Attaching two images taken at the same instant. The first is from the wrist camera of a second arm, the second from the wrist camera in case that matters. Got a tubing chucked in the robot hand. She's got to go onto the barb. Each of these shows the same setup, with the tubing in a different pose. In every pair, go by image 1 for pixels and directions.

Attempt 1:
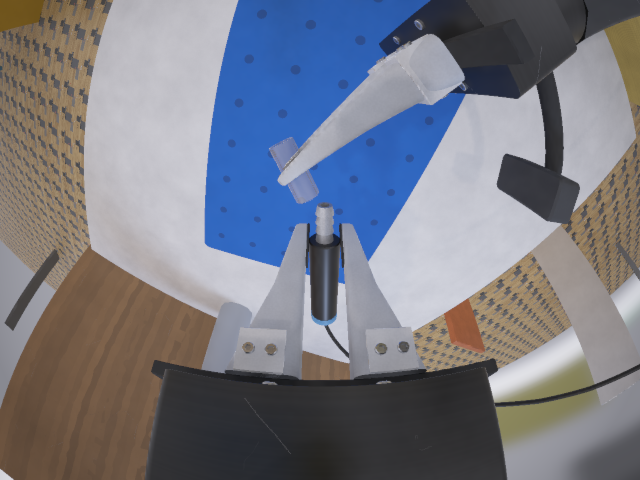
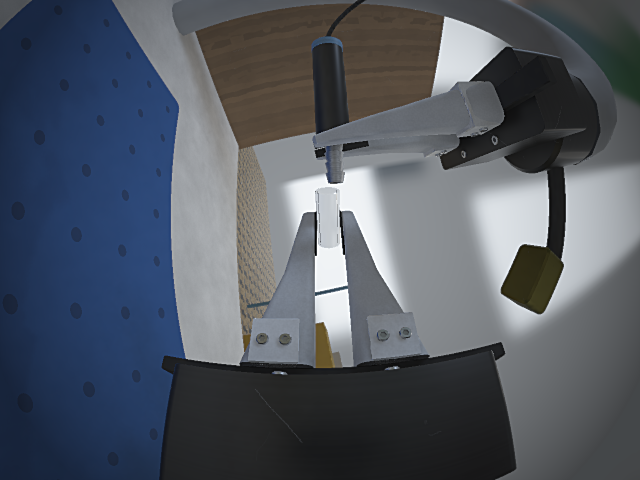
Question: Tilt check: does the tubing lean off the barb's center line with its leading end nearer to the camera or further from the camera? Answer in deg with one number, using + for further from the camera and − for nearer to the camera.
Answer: -1
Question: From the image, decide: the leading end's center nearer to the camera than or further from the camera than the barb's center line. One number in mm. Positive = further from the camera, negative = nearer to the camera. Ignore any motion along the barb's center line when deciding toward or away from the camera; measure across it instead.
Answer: 4
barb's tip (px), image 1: [324, 205]
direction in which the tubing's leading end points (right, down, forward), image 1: [0.40, 0.79, 0.46]

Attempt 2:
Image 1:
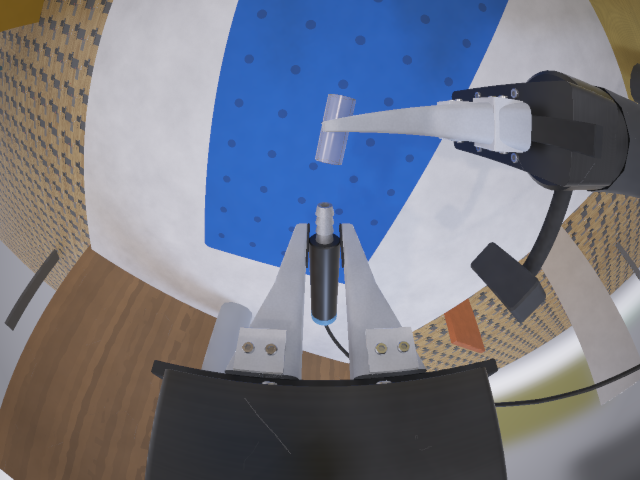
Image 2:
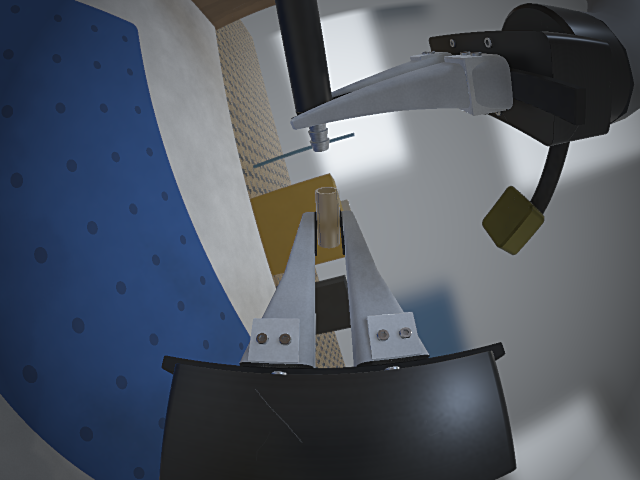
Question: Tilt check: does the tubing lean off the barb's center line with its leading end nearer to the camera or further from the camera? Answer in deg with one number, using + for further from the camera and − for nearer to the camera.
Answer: -6
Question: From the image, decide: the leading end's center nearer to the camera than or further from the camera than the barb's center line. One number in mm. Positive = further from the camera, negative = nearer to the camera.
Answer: 0
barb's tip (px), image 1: [324, 205]
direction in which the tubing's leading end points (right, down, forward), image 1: [-0.19, 0.89, 0.42]

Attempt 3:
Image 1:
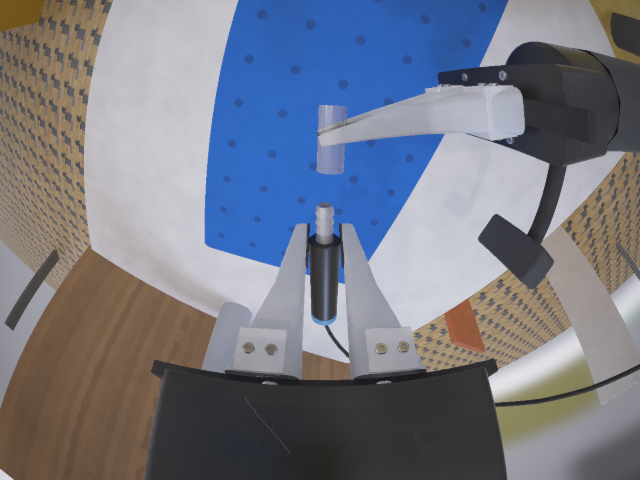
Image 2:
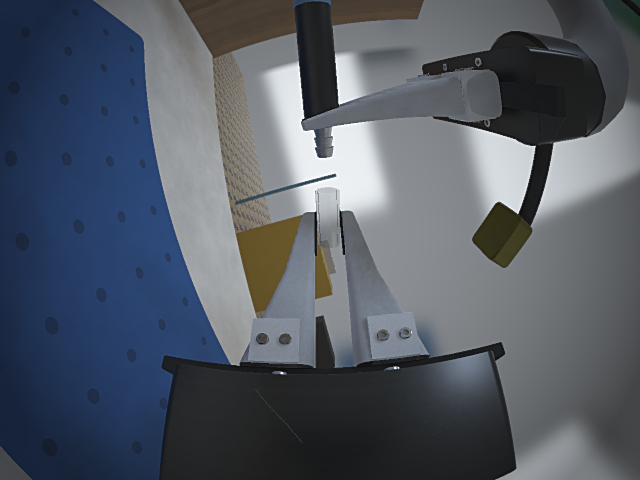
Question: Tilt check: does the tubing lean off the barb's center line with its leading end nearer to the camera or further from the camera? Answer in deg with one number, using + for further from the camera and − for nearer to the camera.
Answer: -2
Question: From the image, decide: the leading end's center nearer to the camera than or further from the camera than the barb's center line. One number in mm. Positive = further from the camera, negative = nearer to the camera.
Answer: 0
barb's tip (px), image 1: [324, 205]
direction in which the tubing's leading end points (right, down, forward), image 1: [-0.04, 0.88, 0.48]
